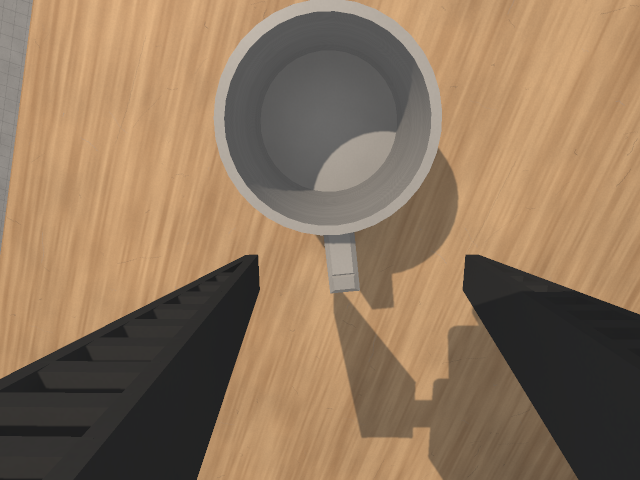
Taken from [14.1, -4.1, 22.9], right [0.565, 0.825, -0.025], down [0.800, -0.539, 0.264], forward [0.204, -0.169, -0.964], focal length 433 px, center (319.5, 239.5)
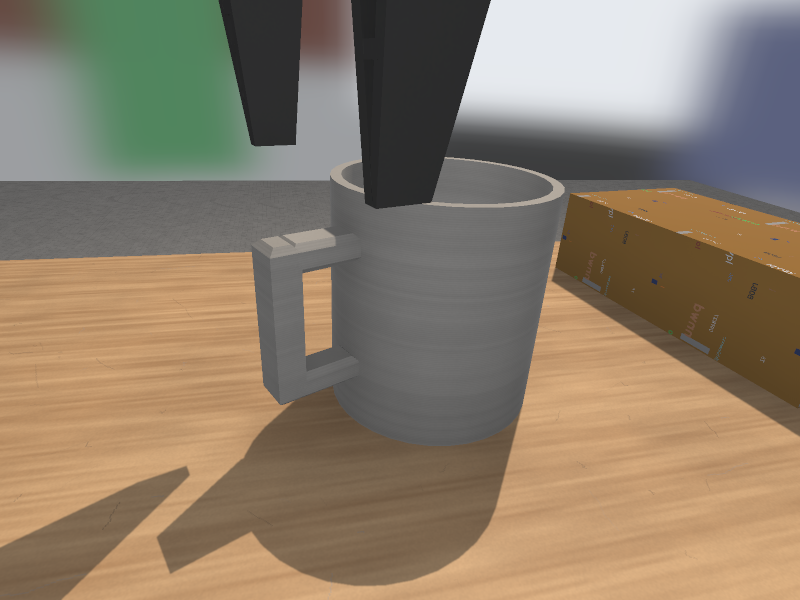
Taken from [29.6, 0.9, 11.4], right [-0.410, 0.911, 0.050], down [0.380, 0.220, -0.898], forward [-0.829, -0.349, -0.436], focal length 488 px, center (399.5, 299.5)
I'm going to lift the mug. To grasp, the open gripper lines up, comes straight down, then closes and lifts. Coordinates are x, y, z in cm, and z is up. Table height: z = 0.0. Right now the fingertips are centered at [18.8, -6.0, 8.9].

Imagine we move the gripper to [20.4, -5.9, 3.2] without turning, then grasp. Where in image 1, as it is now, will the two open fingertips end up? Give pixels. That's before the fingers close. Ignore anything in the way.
[300, 256] and [447, 256]

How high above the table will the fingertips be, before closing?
3.2 cm

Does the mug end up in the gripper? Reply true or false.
true
